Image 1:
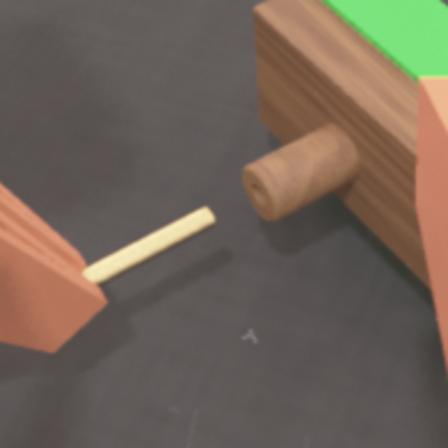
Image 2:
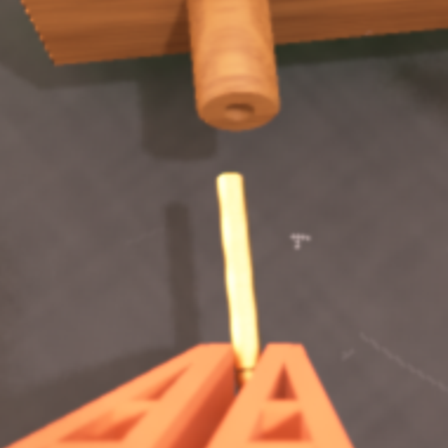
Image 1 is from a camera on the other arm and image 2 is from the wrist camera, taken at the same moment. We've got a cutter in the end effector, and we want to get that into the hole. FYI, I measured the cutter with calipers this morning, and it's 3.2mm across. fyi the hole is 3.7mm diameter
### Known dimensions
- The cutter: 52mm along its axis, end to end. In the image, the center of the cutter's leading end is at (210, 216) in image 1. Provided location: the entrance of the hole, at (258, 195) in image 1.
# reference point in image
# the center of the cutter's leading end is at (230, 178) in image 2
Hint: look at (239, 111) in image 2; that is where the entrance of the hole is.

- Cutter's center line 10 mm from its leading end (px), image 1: (153, 246)
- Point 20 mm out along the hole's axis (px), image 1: (143, 255)
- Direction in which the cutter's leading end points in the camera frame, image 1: [0.82, -0.42, 0.39]
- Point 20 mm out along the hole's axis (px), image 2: (255, 274)
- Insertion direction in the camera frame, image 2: [-0.12, -0.97, 0.22]
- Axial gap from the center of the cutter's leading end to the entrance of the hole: 7.4 mm
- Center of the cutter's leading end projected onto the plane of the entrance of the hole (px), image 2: (224, 119)
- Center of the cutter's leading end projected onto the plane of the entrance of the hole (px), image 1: (252, 194)
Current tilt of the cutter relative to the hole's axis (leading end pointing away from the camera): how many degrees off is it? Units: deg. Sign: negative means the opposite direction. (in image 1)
0
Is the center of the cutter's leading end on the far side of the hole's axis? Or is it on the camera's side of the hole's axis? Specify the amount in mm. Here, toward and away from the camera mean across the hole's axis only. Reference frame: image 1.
2.3 mm to the far side
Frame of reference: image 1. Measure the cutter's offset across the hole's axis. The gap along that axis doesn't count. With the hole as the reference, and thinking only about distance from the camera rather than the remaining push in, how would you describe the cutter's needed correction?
Closer to the camera
